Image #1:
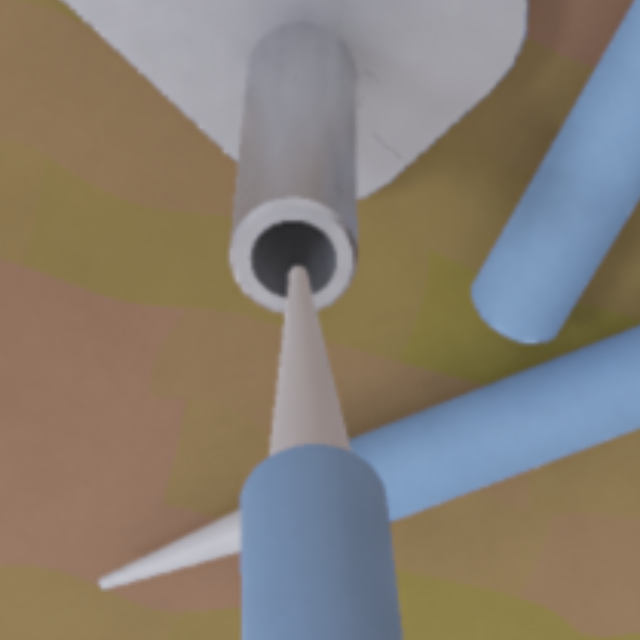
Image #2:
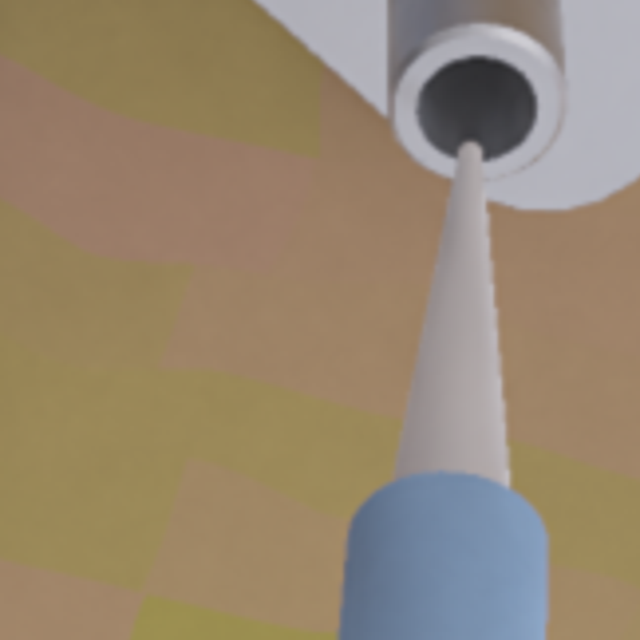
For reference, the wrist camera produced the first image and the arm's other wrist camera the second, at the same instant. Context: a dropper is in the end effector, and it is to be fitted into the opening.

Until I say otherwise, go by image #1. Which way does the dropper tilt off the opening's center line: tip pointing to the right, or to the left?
Left
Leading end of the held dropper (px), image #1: (298, 273)
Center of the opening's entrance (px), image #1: (293, 260)
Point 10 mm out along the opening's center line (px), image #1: (290, 328)
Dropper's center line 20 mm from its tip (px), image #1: (308, 422)
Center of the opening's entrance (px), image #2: (476, 110)
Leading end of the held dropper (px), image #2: (470, 152)
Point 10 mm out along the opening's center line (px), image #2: (480, 229)
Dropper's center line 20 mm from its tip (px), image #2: (455, 408)
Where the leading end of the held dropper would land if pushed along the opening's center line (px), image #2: (469, 118)
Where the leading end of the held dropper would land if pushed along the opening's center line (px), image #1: (298, 254)
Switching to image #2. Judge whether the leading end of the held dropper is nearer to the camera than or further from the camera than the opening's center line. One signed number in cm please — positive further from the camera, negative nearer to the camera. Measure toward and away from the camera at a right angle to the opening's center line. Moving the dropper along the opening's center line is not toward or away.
+0.05
